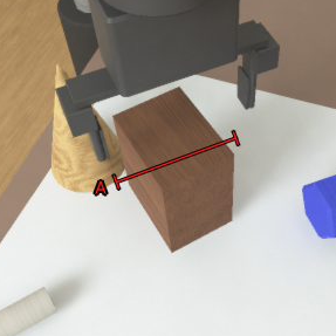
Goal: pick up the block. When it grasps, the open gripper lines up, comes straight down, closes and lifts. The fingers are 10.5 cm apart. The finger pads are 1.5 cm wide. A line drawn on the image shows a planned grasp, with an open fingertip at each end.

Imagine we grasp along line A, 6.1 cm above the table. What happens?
It's held firmly, and lifts cleanly.
